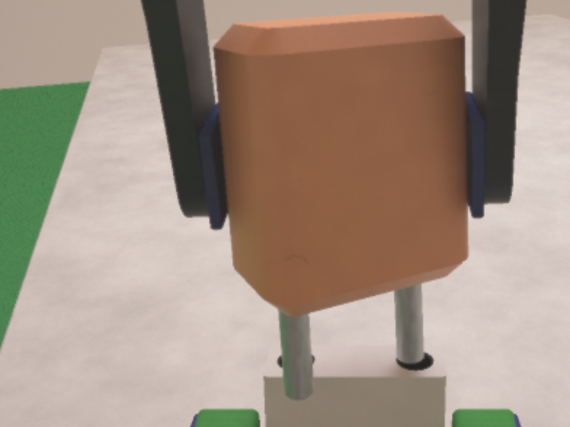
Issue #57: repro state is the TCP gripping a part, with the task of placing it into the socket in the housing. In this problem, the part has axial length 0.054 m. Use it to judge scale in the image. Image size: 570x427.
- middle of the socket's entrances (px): x=355, y=360
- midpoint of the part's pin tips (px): x=357, y=375
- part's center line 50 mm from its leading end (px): x=339, y=49
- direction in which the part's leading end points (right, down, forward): [0.04, 0.97, 0.22]
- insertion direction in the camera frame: [0.00, 0.97, 0.25]
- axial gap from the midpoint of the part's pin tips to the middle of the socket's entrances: 0 mm
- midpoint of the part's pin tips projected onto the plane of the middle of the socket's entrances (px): x=357, y=378
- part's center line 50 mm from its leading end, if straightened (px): x=354, y=50
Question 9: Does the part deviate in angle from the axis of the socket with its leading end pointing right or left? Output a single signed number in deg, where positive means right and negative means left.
+2.4
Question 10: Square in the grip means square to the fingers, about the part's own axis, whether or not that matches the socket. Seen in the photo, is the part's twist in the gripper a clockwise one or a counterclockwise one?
It's a counterclockwise twist.
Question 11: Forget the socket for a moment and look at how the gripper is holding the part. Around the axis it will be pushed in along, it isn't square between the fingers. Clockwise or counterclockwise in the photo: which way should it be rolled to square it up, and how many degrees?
clockwise, 27.4 degrees
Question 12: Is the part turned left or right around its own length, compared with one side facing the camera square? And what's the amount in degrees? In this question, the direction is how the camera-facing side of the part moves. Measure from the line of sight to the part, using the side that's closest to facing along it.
right, 25.0 deg
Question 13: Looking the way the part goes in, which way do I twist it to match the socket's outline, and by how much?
Clockwise, 28.1°
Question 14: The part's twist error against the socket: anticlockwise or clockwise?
The twist error is anticlockwise.
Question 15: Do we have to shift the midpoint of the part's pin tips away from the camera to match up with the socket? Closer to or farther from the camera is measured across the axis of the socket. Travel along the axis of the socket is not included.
yes
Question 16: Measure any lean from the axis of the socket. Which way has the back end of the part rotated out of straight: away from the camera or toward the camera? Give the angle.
Away from the camera, 2.1°
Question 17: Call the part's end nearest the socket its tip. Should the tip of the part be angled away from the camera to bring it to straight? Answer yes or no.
yes
